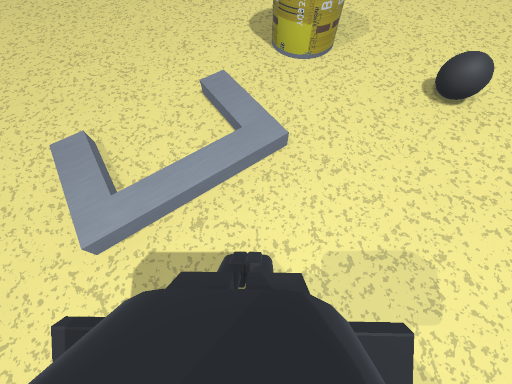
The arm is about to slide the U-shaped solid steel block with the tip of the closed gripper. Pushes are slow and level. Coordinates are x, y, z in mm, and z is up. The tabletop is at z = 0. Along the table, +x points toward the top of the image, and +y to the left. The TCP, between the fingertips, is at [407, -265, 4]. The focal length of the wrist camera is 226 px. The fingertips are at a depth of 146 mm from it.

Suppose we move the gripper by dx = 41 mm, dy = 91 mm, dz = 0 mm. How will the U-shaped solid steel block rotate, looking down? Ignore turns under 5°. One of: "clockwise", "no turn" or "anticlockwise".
clockwise

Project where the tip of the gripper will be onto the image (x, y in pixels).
[126, 206]

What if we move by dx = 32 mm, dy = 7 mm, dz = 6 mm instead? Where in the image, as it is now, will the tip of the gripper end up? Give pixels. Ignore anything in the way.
[237, 213]

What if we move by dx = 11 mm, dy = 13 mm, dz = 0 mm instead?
[228, 245]
